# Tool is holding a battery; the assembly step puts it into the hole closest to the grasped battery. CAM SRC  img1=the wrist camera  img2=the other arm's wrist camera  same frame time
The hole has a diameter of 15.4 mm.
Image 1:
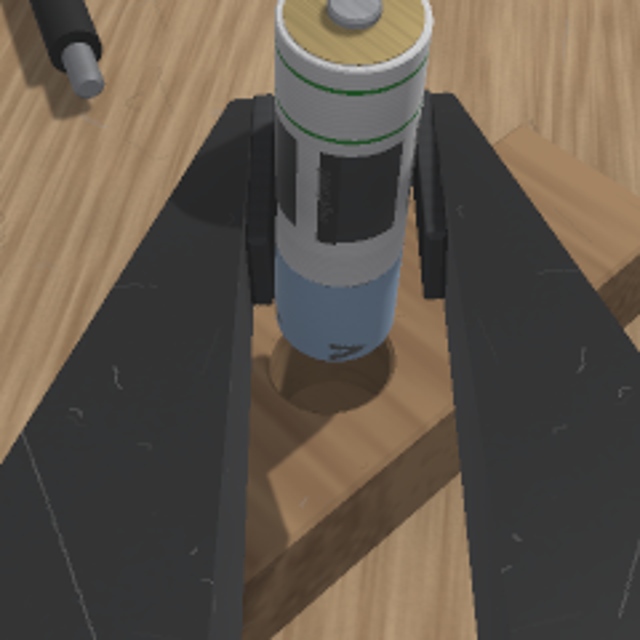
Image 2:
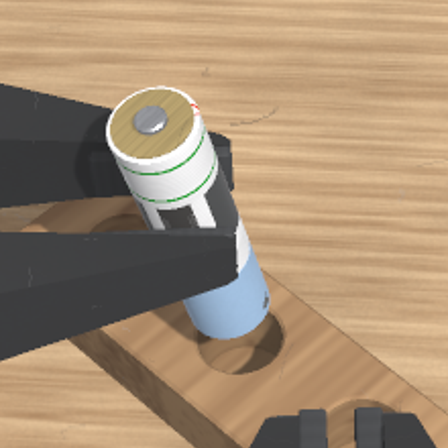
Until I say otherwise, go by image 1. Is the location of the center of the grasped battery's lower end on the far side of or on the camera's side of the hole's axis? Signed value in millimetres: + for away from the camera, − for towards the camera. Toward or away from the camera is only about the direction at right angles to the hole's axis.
-1
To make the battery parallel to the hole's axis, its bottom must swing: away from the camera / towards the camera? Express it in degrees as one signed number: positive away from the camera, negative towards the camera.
-9
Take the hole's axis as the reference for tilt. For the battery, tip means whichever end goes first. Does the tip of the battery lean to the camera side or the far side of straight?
It leans to the far side, by 9°.
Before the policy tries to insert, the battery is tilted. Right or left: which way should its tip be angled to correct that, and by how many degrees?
Right, 3 degrees
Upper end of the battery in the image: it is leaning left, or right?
right
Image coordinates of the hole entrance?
(330, 359)
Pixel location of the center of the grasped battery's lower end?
(334, 310)
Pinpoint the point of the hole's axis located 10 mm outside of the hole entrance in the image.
(329, 307)
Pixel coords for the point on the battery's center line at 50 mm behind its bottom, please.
(354, 12)
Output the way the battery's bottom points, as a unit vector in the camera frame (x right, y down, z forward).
[-0.06, 0.65, 0.75]
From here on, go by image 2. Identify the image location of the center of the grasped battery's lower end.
(230, 304)
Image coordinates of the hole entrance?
(239, 336)
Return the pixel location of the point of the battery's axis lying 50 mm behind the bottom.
(151, 123)
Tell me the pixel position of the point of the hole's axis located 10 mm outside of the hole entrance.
(234, 302)
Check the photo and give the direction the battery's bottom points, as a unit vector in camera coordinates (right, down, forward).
[0.15, 0.47, 0.87]
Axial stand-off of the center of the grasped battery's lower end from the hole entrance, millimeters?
10 mm
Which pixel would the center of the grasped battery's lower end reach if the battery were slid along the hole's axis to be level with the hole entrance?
(235, 339)
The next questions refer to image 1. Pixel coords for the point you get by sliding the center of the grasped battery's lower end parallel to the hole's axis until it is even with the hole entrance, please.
(336, 364)
